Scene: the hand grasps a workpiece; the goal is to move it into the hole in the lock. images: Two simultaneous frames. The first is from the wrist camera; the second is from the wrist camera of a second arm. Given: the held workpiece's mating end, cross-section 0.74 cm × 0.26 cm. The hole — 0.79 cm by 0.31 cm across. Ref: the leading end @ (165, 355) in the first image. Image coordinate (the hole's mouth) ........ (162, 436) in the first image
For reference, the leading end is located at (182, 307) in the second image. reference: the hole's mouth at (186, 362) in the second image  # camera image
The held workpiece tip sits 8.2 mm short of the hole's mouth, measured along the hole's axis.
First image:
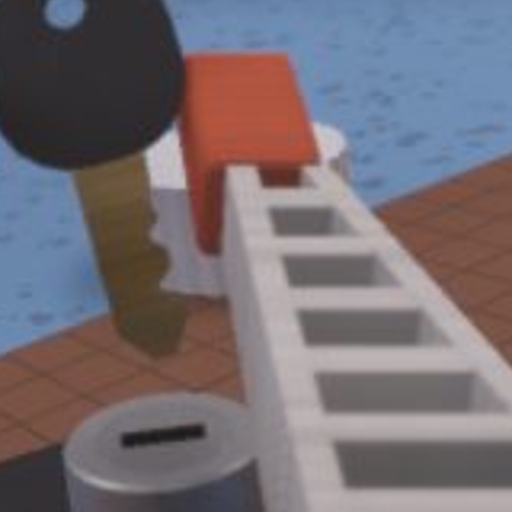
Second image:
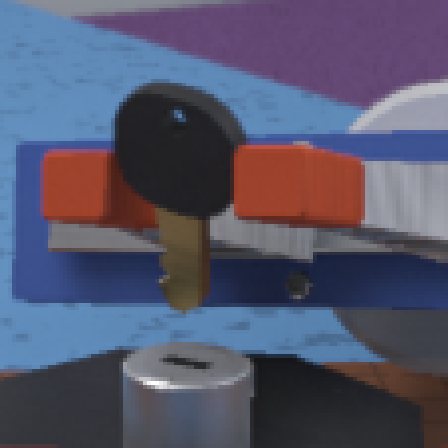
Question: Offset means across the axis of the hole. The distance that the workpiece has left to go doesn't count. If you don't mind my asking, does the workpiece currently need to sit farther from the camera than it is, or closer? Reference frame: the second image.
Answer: closer

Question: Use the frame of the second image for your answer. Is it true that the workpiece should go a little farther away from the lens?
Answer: No

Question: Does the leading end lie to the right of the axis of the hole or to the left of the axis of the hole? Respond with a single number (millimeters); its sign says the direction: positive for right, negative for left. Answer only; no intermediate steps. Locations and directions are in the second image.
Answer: -0.6

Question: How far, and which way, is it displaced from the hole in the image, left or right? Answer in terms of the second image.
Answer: 0.6 mm left

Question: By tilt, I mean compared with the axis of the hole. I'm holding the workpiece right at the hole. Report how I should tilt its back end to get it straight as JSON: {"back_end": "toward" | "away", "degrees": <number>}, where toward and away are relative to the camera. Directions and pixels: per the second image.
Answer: {"back_end": "away", "degrees": 20}

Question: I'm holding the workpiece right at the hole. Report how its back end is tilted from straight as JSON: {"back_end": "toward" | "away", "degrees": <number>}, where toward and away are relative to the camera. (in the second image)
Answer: {"back_end": "toward", "degrees": 20}

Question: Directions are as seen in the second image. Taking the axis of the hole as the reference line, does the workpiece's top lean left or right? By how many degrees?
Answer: 1 deg left

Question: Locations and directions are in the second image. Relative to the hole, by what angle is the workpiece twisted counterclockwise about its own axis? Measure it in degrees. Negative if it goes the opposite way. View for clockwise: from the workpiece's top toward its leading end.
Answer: 0

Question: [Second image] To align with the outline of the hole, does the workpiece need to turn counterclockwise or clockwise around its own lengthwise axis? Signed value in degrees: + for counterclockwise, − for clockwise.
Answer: 0

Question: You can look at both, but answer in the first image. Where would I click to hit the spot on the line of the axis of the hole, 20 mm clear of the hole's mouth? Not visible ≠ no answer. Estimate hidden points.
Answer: (134, 230)

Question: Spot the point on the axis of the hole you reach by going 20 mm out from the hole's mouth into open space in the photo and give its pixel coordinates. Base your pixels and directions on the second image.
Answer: (187, 233)

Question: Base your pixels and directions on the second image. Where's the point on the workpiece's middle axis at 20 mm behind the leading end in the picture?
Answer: (181, 196)

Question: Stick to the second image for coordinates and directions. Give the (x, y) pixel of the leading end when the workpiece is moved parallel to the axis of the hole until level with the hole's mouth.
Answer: (182, 359)

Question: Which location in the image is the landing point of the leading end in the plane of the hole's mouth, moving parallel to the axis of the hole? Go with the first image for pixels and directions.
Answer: (177, 439)

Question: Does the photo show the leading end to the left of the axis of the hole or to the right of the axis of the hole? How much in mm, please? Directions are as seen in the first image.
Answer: 1.3 mm right

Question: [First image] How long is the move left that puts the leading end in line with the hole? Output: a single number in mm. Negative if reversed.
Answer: +1.3

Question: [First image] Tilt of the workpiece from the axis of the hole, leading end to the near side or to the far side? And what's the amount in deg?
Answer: 18 deg to the near side
